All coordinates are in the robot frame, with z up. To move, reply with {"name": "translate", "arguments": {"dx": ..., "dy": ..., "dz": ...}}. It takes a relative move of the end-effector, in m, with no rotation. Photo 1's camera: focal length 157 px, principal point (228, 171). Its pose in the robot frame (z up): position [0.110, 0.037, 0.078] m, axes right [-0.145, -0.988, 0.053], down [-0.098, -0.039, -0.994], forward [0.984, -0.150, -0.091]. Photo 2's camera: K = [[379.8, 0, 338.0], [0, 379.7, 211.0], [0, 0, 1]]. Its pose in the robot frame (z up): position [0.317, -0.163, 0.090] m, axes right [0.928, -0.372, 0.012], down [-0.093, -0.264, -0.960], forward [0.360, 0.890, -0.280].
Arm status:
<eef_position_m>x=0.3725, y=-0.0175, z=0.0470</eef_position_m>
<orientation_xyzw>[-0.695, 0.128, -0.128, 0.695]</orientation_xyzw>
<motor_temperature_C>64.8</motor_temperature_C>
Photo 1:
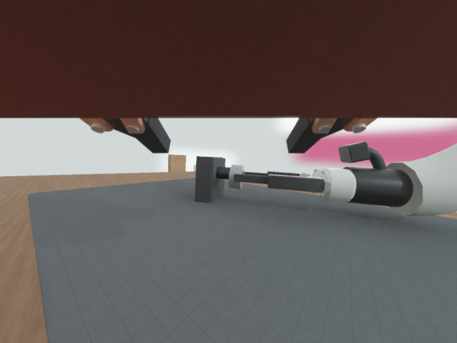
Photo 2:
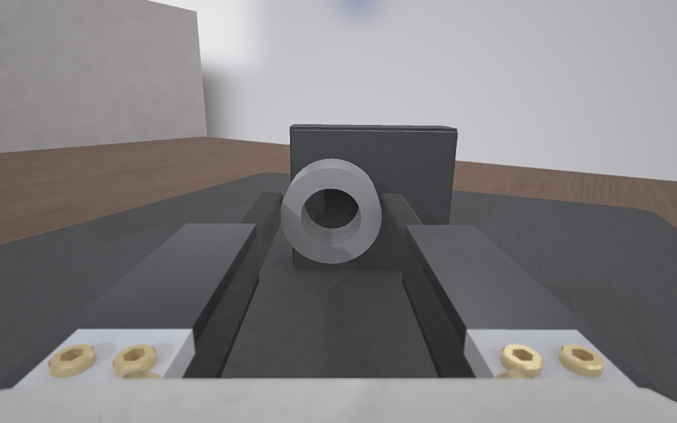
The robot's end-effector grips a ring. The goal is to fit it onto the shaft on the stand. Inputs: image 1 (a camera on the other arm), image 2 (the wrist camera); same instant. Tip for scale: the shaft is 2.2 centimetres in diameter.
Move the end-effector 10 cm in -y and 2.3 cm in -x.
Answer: {"name": "translate", "arguments": {"dx": -0.0230, "dy": -0.1000, "dz": 0.0000}}
